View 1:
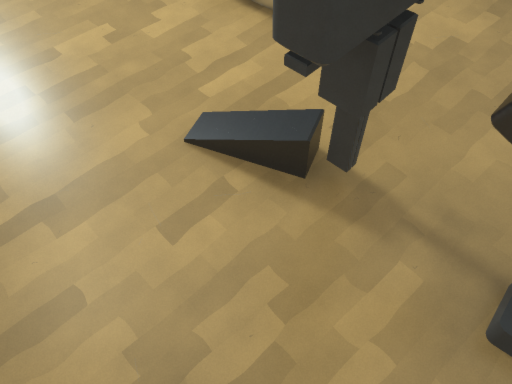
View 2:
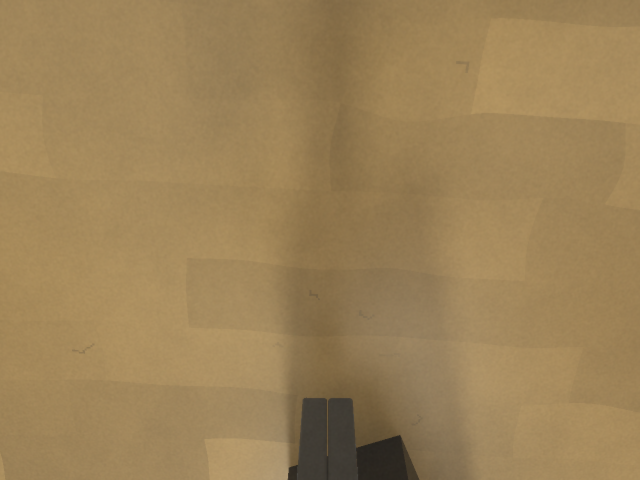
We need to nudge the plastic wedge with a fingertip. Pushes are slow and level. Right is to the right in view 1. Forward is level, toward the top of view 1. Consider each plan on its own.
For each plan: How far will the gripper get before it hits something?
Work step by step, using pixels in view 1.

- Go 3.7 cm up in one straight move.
Path of the gripper's tip: [340, 162] to [350, 121]
Height above the table: 1.2 cm to 4.9 cm
Nothing is in the way.
Answer: All the way

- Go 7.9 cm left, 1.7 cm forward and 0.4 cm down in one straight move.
Path of the gripper's tip: [340, 162] to [220, 148]
Height above the table: 1.2 cm to 0.8 cm
After 1.0 cm, a finger hits the plastic wedge at [313, 132].
Answer: About 1.0 cm
